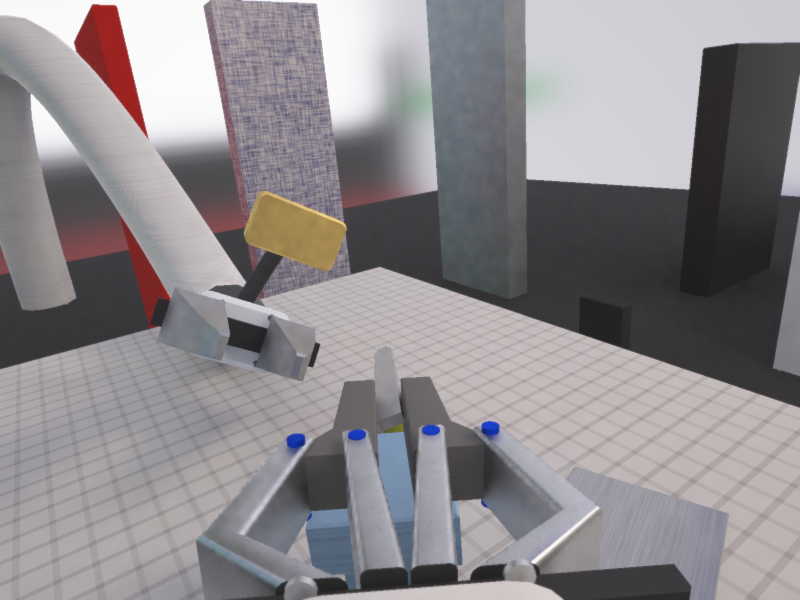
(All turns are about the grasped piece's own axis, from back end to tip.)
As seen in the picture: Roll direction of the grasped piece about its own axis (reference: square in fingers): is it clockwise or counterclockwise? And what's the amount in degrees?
19° counterclockwise
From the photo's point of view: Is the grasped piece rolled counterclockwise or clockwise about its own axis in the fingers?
Counterclockwise
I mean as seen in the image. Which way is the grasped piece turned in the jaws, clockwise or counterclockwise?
Counterclockwise
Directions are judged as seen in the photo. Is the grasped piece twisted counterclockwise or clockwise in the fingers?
Counterclockwise
